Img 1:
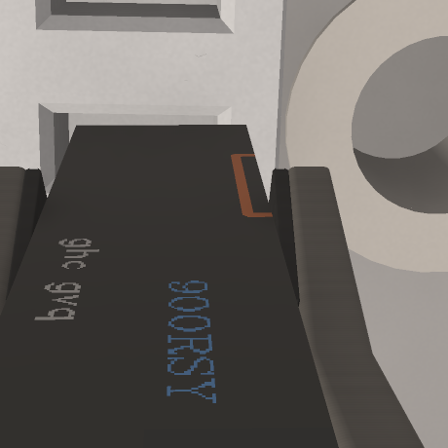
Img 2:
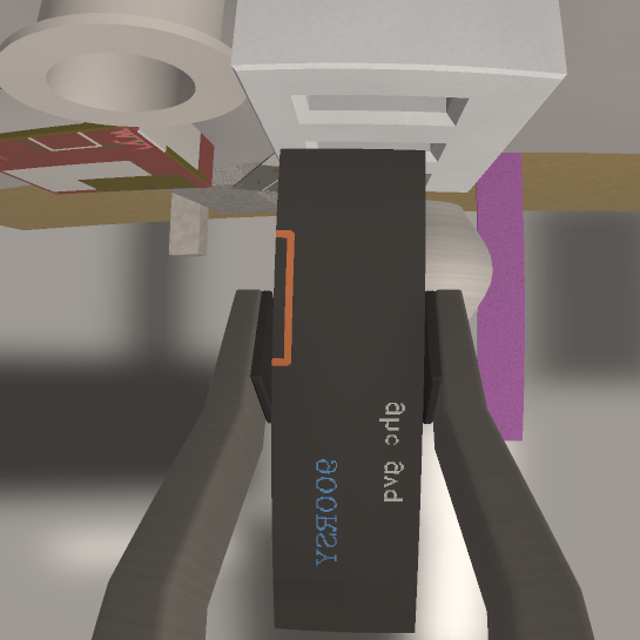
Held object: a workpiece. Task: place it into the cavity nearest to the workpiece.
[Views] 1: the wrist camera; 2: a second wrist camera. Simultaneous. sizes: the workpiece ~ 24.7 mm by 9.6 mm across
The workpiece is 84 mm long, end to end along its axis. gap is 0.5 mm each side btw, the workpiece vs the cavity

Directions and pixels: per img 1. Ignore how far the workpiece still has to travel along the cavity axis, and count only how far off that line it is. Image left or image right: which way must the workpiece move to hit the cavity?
Image left

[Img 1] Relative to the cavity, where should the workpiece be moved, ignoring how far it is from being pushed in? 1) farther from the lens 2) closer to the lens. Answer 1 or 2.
1

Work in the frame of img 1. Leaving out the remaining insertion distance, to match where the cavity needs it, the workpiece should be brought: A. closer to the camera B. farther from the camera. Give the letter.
B

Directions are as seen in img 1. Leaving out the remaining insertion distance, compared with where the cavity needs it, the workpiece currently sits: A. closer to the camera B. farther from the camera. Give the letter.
A
